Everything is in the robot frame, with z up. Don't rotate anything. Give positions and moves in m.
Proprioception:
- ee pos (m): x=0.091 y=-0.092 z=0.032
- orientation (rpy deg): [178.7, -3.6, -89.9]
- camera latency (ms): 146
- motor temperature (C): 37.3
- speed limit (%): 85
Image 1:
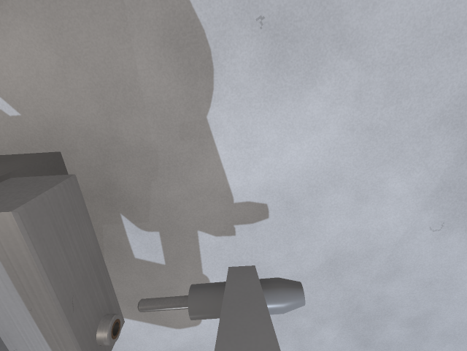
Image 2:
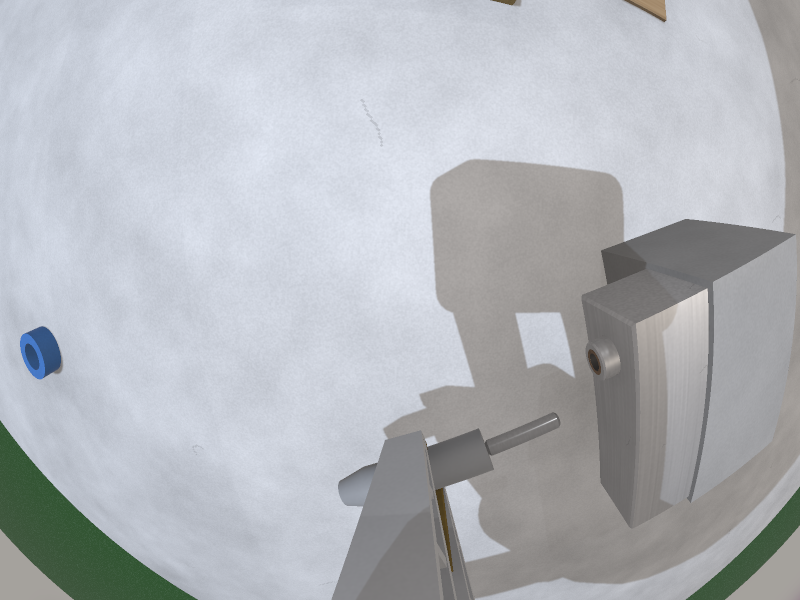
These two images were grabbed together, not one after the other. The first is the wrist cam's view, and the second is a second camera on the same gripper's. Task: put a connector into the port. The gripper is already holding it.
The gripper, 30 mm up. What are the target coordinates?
x=0.091 y=-0.092 z=0.062
